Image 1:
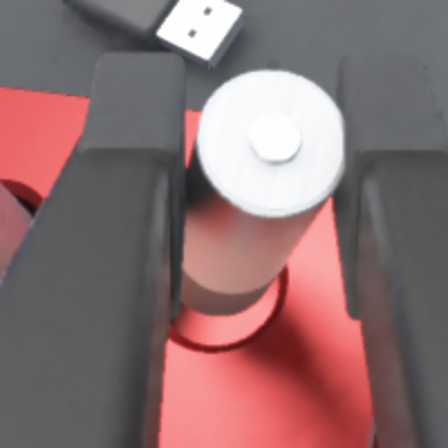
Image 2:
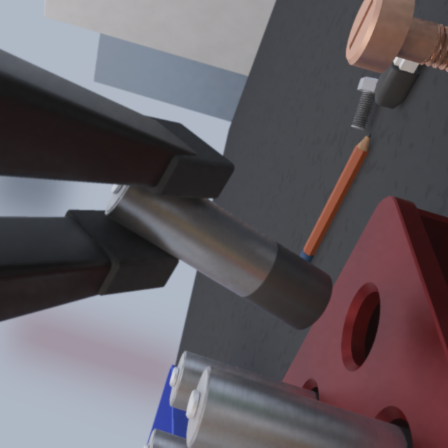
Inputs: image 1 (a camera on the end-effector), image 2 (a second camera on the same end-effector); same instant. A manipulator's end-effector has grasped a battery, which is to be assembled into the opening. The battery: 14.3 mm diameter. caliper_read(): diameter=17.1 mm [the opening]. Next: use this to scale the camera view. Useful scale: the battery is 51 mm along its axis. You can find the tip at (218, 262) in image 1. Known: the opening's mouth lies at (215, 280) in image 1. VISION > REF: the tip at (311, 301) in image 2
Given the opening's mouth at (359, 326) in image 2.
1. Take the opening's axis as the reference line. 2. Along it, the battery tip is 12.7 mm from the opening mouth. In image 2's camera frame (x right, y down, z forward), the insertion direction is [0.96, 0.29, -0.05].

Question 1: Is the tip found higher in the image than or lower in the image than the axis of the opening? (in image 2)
Higher
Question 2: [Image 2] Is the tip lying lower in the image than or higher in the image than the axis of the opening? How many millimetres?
2.0 mm higher
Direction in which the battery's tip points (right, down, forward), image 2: [0.84, 0.52, 0.16]
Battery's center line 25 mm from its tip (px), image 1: (241, 211)
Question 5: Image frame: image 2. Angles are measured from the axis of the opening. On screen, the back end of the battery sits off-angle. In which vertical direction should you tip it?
Down
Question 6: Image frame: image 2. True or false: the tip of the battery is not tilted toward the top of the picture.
True
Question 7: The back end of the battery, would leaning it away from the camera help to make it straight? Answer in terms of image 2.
Yes
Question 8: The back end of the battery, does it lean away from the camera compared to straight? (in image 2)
No
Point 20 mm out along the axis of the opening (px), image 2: (274, 299)
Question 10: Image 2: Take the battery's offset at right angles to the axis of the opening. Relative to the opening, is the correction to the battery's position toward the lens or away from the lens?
Away from the lens
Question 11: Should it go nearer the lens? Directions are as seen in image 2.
No
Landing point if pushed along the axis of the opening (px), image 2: (367, 318)
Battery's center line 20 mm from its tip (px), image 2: (238, 256)
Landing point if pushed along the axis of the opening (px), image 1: (238, 293)
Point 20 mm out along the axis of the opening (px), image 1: (181, 229)
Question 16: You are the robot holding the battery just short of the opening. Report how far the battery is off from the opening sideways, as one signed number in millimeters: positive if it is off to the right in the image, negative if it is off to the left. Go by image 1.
+3.2 mm
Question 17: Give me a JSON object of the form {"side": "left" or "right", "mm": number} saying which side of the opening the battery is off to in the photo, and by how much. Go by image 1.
{"side": "right", "mm": 3.2}
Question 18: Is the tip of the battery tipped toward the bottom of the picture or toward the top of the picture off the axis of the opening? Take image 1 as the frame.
Up
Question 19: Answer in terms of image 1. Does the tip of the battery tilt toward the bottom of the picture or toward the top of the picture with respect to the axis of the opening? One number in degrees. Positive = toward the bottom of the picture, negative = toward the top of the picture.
-7
